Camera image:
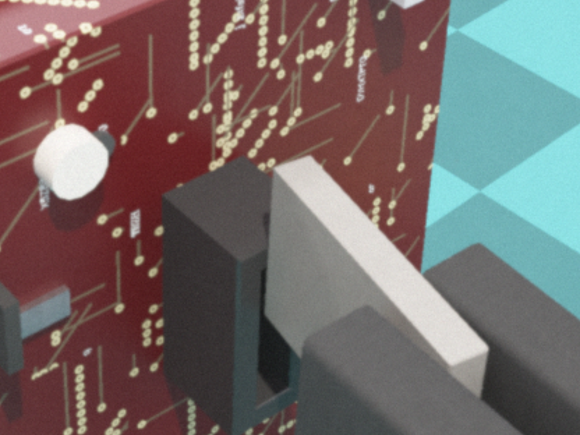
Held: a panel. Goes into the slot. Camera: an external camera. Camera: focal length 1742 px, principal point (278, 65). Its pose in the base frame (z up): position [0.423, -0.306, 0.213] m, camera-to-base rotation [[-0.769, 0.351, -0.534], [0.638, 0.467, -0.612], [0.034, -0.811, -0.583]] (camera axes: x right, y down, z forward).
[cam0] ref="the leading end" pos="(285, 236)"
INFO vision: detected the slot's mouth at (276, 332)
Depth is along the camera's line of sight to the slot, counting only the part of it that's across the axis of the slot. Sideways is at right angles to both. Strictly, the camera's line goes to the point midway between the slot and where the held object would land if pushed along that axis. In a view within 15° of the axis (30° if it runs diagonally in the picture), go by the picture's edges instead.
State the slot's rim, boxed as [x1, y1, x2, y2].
[257, 252, 296, 407]
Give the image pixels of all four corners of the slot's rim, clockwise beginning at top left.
(262, 271), (296, 252), (289, 388), (257, 407)
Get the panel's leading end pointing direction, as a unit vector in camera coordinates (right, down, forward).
[-0.51, -0.52, 0.69]
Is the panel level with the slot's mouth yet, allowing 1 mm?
yes
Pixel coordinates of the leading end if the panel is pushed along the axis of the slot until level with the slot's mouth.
(282, 233)
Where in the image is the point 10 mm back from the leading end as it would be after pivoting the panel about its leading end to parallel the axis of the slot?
(342, 282)
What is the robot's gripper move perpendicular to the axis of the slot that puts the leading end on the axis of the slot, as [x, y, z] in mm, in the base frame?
[0.2, 0.0, -16.0]
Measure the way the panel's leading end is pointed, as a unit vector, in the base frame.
[-0.16, -0.99, 0.01]
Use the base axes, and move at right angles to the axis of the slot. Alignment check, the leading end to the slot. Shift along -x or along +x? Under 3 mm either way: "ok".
ok
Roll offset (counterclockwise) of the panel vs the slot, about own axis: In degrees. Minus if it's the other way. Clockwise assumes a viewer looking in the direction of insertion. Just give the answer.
-1
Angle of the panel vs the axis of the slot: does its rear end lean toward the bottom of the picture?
yes
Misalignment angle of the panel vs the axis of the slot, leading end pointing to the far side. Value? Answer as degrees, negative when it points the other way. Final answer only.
+5
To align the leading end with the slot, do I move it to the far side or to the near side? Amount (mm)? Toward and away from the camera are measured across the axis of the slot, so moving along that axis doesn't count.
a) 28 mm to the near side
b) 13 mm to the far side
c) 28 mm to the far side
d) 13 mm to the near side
b
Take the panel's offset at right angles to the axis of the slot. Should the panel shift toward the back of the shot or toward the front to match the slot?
Toward the back
